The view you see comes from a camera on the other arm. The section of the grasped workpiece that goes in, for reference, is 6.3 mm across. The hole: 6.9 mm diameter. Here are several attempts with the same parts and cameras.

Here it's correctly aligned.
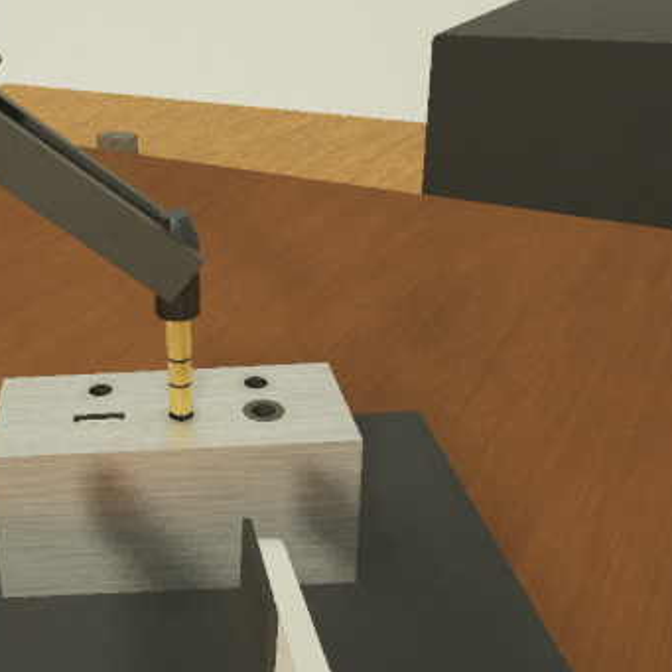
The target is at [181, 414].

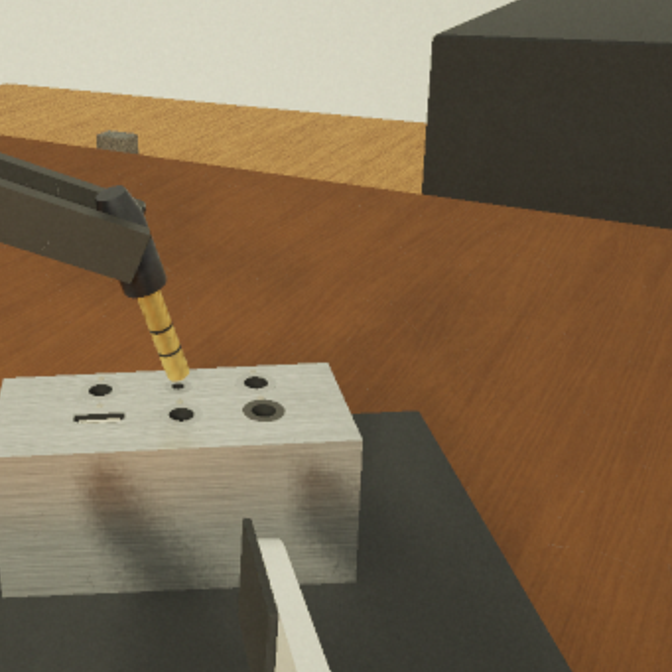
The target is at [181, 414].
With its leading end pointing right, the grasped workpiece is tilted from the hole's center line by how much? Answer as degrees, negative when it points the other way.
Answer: 15

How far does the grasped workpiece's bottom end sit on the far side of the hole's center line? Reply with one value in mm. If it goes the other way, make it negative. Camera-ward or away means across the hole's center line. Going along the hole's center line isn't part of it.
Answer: 2.4

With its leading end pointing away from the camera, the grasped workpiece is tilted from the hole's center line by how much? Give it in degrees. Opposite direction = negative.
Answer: 7

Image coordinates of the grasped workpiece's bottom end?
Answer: [179, 376]

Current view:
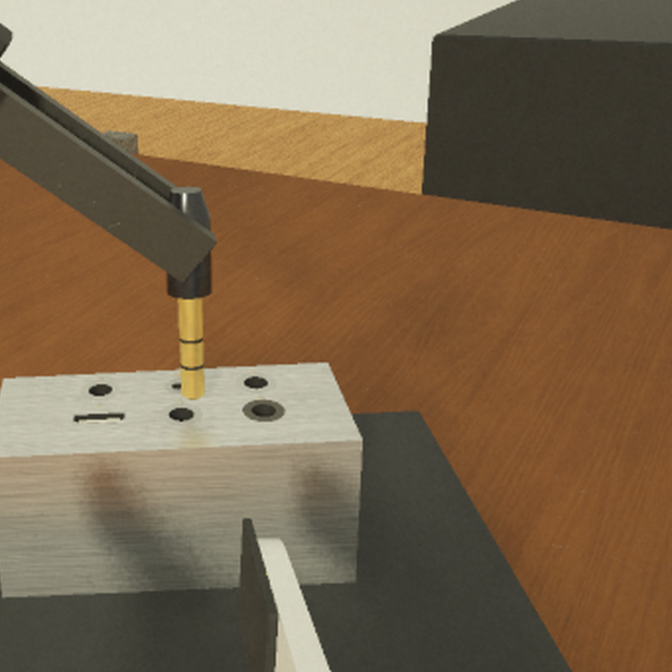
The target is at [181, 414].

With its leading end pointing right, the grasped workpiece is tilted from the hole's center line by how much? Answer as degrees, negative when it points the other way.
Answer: 0

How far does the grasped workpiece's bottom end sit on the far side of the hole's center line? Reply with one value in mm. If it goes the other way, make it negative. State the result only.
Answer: 0.0

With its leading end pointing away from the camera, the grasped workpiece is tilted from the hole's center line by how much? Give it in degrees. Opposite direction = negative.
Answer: -4

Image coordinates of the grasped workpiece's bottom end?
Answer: [193, 396]

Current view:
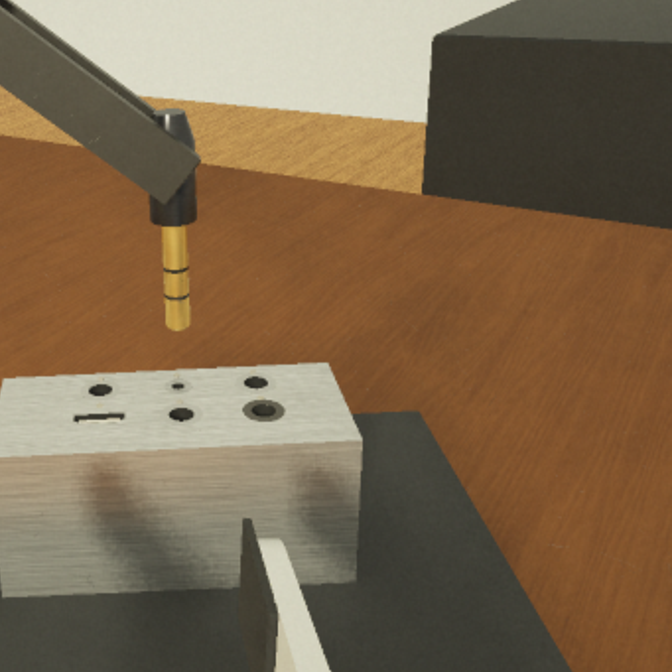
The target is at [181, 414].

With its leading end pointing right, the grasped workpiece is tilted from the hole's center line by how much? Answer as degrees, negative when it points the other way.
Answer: 0

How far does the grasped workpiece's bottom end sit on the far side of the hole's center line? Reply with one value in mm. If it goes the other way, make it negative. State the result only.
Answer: 0.1

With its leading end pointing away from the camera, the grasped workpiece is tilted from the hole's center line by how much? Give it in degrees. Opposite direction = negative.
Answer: 0

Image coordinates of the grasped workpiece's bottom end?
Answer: [178, 326]

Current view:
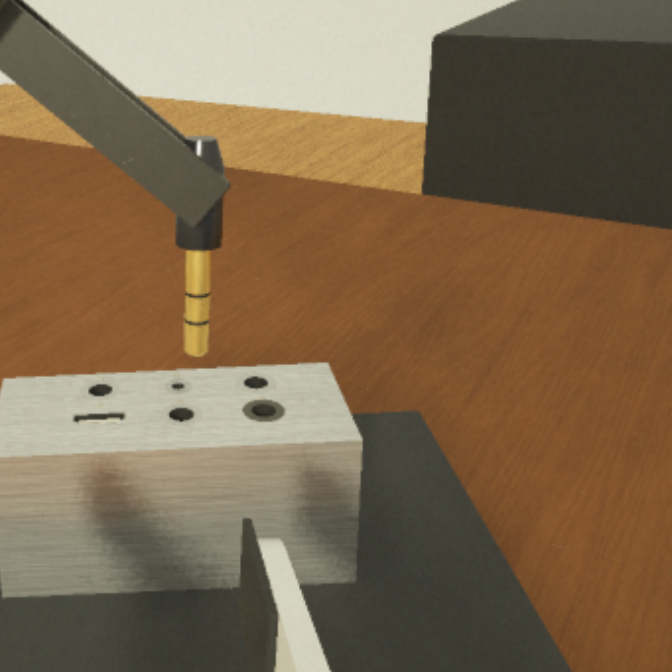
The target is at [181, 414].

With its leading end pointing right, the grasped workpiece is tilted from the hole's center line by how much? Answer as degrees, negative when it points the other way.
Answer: -3

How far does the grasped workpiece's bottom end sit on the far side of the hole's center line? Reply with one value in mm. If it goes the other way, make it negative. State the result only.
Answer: -0.8

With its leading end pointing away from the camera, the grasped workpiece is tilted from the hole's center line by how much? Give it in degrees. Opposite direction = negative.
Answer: -4

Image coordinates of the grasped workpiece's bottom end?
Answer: [196, 352]

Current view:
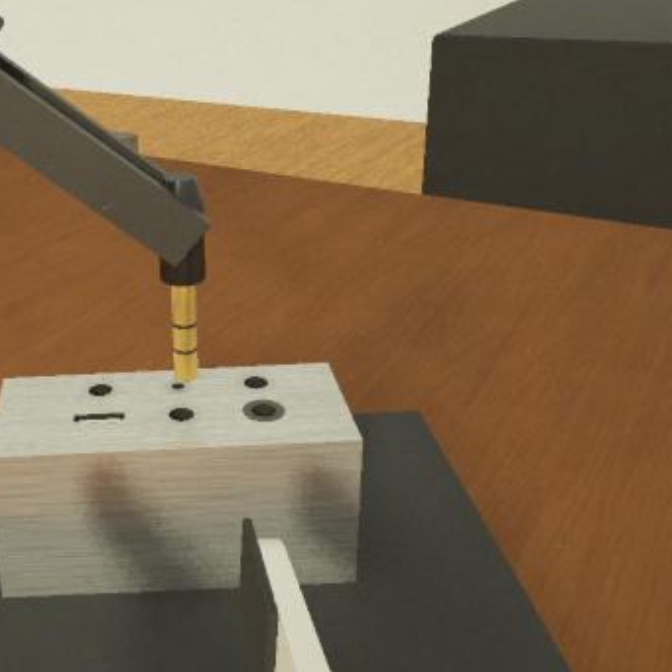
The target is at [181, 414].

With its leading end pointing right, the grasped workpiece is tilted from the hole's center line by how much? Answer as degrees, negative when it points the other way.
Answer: 0

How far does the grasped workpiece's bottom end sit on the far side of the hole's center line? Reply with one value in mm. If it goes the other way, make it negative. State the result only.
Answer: 1.9

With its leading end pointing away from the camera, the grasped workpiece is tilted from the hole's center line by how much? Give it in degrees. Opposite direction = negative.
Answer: 1

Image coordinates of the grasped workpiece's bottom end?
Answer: [186, 378]

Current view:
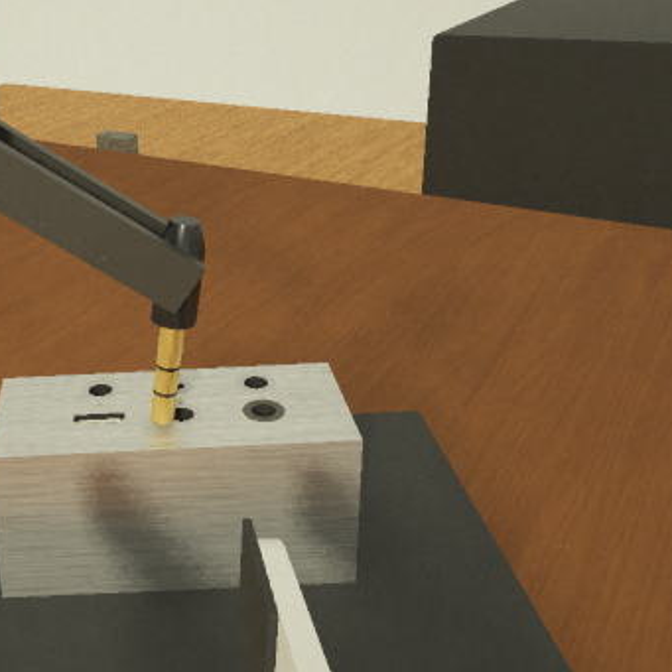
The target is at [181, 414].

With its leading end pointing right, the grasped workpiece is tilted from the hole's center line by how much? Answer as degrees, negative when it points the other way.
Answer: -8

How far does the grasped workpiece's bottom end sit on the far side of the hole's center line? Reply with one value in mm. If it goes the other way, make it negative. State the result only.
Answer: -3.8

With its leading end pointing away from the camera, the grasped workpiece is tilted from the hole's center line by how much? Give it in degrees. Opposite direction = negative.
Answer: -1

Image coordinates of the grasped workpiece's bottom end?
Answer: [161, 421]

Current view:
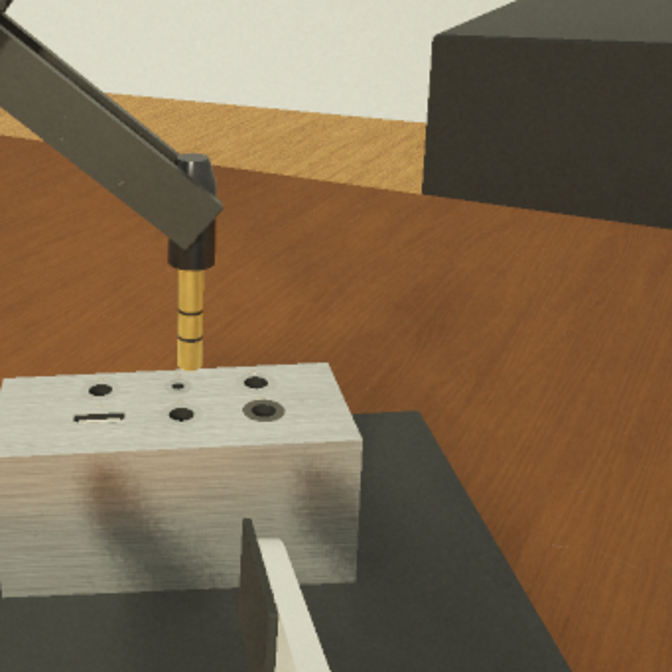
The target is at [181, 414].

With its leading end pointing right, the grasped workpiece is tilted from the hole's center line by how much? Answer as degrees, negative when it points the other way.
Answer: -2

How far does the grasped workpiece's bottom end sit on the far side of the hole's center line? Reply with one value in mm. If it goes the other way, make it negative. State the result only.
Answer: -3.0

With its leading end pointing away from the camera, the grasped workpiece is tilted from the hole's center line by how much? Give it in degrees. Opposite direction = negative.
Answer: 0

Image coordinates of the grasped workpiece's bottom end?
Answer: [189, 367]
